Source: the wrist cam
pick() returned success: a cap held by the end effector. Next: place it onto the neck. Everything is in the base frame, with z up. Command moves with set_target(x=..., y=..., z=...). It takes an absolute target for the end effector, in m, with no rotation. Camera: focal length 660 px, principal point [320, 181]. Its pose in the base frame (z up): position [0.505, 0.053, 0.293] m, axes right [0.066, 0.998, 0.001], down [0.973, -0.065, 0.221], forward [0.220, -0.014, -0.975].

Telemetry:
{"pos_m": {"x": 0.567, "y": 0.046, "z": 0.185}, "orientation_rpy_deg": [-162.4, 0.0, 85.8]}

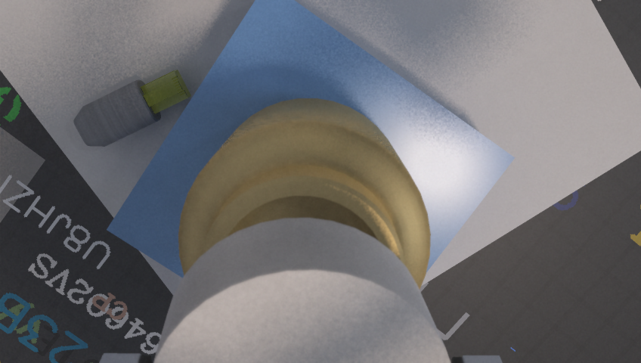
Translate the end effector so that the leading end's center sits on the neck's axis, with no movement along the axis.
set_target(x=0.561, y=0.047, z=0.185)
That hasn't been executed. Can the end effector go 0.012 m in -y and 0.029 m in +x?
set_target(x=0.596, y=0.034, z=0.185)
